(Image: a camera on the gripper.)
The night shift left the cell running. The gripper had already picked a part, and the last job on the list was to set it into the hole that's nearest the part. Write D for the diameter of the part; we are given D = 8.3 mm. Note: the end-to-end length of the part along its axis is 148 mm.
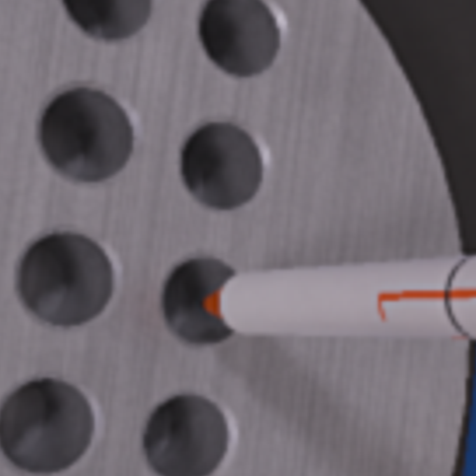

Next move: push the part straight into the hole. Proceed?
Yes. It's lined up and straight, so guide it straight in.
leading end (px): (201, 304)
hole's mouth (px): (208, 300)
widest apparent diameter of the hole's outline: 89 px
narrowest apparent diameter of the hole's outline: 83 px
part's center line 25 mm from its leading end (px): (278, 302)
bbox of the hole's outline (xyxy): [165, 256, 249, 345]
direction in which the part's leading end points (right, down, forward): [-0.58, 0.00, 0.82]
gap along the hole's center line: 0.9 mm
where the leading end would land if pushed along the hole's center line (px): (198, 304)
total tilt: 0.0 degrees
